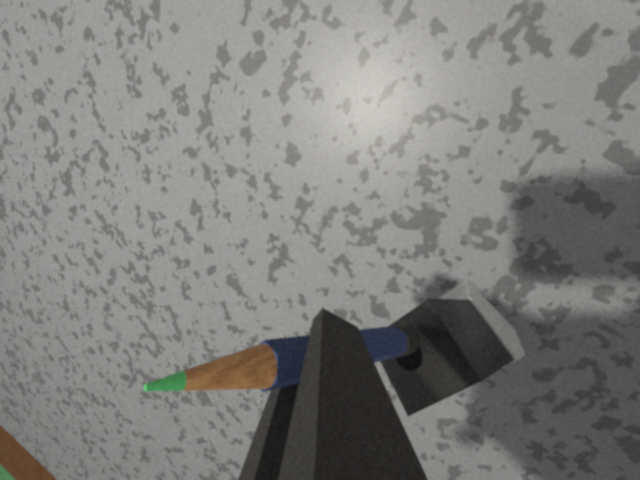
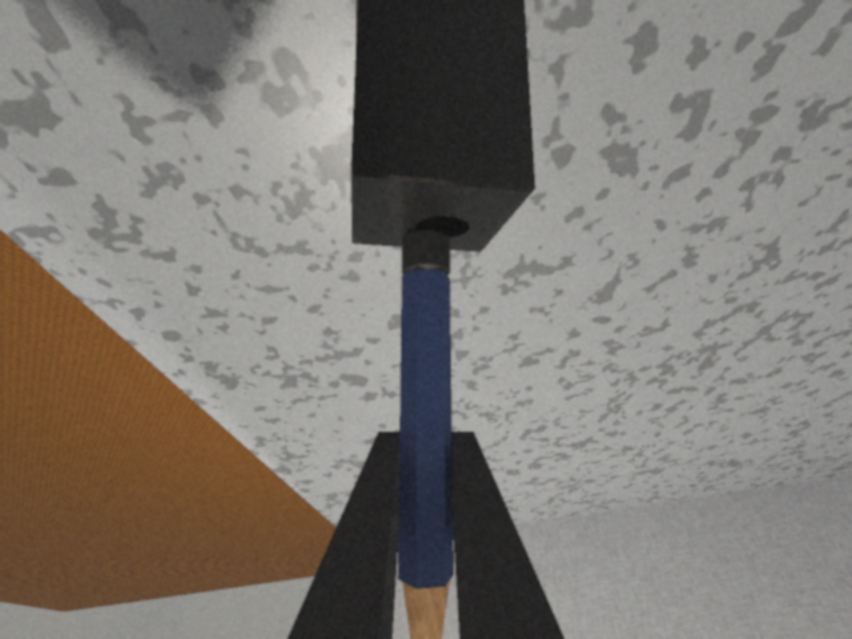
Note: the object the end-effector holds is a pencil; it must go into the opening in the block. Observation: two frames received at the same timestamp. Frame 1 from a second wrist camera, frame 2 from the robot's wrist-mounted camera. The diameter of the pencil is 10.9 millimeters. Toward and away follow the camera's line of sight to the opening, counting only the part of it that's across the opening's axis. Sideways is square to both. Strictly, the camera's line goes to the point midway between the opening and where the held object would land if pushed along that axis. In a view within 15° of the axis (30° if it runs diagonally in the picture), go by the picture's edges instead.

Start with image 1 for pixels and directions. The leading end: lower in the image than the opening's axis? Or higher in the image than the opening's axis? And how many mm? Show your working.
Leading end at (406, 339), opening at (407, 354)
Gap along the axis ≈ 0.2 mm
Pushed straight in, it lands at (406, 339)
Its miss has a component of 15.4 px up in the image
Scale that way ≈ 2.82 px/mm
Offset = 15.4 / 2.82 = 5.5 mm
So: higher, 5.5 mm
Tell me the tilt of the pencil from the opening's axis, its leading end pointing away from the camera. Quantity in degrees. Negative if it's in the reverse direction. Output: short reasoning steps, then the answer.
Leading end at (406, 339)
50 mm back along its center line: (320, 355)
If it were straight, that would be at (320, 355)
The difference has a component of 0.0 px closer to the camera
At about 2.79 px/mm, that's 0.0 / 2.79 = 0.0 mm
Its tail end leans asin(0.0 / 50) = 0° that way
So: 0
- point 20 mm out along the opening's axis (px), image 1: (380, 361)
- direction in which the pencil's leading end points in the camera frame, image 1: [0.66, 0.15, 0.73]
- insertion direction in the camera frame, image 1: [0.66, 0.15, 0.73]
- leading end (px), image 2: (426, 236)
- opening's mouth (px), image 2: (442, 228)
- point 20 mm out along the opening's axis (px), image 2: (443, 320)
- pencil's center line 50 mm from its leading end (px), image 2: (426, 472)
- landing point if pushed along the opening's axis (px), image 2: (426, 236)
